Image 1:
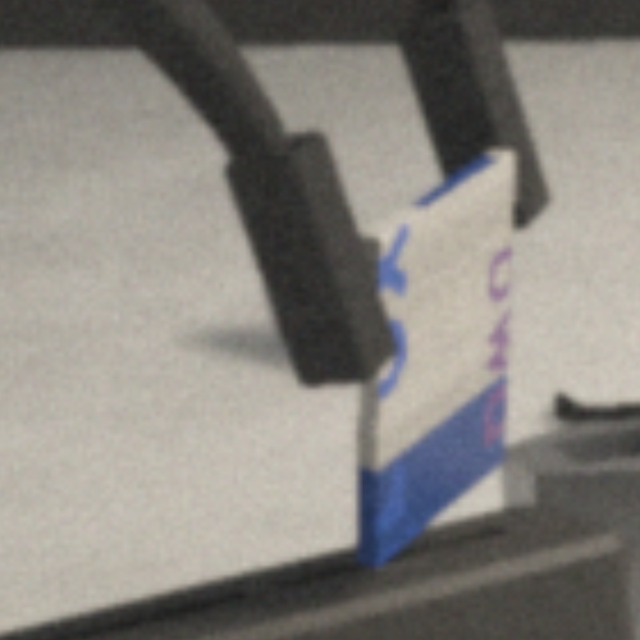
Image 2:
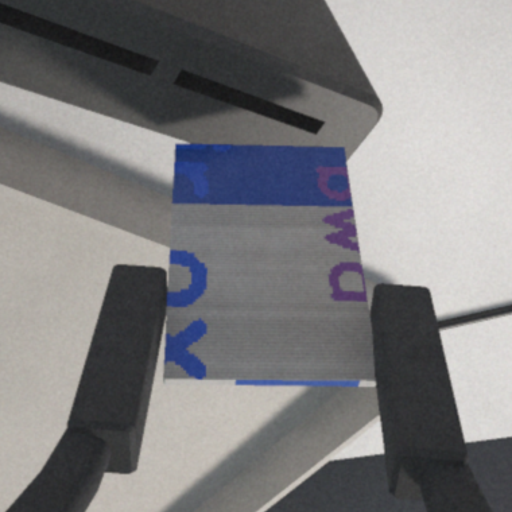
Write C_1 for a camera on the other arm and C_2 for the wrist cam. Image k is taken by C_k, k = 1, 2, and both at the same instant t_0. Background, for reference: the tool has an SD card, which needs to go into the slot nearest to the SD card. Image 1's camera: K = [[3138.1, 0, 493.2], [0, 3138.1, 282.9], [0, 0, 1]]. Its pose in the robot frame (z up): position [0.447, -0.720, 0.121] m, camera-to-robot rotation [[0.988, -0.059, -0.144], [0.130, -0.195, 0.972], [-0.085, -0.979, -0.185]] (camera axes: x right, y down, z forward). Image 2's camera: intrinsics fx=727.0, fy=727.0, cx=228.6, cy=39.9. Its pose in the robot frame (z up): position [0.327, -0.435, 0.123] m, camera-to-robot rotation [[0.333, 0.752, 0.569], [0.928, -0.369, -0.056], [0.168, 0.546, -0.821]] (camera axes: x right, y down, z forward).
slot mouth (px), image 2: (252,103)
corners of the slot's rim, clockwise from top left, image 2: (181,69), (326,121), (316,135), (172,84)
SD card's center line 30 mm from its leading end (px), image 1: (439,213)

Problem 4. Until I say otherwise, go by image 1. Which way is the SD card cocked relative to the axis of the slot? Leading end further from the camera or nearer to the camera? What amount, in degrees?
further, 14°
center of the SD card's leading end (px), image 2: (259,148)
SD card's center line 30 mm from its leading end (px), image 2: (270,364)
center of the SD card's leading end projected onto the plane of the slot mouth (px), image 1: (437,559)
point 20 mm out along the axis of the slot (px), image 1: (372,348)
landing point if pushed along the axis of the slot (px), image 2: (253,128)

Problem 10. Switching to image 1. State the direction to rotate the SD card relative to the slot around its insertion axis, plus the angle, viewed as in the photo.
clockwise, 28°
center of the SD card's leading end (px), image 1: (432,512)
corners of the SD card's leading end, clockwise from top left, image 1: (356,563), (485,458), (504,464), (376,569)

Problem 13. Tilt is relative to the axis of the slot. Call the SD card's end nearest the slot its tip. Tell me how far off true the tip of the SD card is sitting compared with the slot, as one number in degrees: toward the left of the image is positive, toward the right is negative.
6°

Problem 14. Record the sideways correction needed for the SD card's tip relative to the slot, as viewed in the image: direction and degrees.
Right, 6°

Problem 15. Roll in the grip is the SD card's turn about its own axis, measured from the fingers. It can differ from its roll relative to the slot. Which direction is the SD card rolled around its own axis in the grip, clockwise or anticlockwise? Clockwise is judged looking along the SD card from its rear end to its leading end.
clockwise

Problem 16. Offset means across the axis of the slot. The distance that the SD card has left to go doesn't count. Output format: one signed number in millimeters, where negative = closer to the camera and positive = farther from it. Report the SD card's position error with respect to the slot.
-2

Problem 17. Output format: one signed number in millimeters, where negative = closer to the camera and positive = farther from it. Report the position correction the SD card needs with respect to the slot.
2
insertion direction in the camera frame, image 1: [0.09, 0.98, 0.18]
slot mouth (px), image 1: (392,557)
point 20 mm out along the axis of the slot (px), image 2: (284,205)

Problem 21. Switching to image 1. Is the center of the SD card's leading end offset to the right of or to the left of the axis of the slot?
right

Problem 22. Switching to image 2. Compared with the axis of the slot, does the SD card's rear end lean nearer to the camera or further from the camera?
further

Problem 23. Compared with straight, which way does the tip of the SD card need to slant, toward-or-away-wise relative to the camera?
Away from the camera
